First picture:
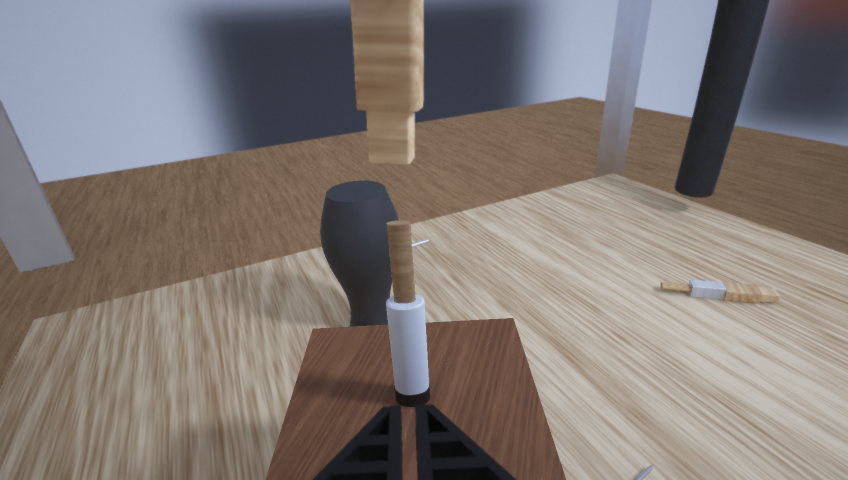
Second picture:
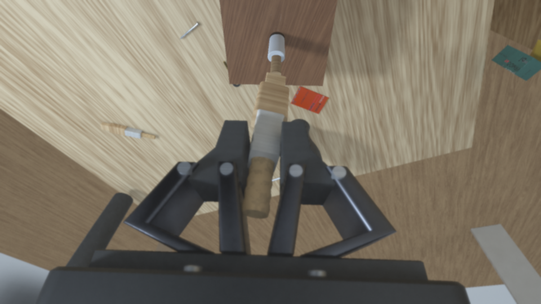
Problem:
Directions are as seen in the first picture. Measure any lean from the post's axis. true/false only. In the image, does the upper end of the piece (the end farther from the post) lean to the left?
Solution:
false
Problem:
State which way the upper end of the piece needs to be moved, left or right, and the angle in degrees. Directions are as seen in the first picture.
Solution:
Left, 3.2 degrees
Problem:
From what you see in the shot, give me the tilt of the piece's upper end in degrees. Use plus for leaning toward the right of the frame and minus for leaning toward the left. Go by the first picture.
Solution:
3.2°
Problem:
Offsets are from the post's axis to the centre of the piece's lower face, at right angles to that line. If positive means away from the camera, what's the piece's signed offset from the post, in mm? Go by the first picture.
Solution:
-7.2 mm
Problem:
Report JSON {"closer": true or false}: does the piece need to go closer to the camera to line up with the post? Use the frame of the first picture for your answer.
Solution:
{"closer": false}
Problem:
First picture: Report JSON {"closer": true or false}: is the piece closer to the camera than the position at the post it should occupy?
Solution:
{"closer": true}
